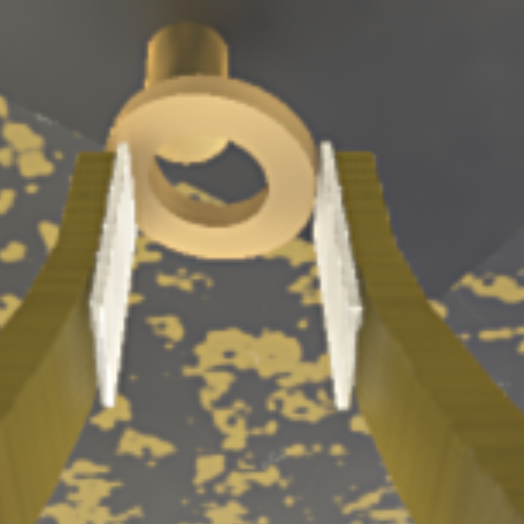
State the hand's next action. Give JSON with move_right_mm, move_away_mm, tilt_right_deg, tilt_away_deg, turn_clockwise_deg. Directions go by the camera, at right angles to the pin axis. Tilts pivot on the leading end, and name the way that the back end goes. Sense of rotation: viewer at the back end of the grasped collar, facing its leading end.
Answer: {"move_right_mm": -3.4, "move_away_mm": 0.1, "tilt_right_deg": 11, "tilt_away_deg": 0, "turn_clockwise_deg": 0}
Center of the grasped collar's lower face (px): (213, 160)
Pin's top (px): (186, 128)
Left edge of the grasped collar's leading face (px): (112, 148)
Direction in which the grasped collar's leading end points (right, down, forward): [0.19, -0.58, 0.79]
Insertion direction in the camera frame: [0.00, -0.59, 0.81]
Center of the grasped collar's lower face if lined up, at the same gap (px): (186, 161)
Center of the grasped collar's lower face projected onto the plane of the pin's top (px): (212, 127)
